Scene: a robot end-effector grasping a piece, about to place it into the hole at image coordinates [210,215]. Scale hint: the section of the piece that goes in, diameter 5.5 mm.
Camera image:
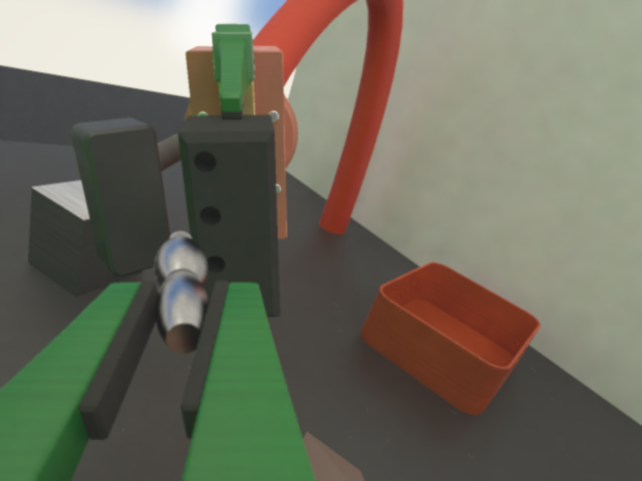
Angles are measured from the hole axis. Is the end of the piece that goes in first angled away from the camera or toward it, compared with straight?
away
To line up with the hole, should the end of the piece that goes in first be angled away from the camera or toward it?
toward
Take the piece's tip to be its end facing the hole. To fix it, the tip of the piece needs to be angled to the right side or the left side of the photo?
It needs to be angled to the right side.
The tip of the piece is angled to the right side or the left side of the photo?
It is angled to the left side.
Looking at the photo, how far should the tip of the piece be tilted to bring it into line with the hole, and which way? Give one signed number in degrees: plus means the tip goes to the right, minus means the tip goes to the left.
6°
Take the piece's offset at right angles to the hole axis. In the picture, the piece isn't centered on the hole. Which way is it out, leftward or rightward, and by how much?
Leftward, 5.6 mm
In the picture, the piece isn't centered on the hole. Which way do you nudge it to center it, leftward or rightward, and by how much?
Rightward, 5.6 mm
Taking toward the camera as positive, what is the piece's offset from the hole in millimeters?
0.6 mm
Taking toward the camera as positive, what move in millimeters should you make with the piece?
-0.6 mm
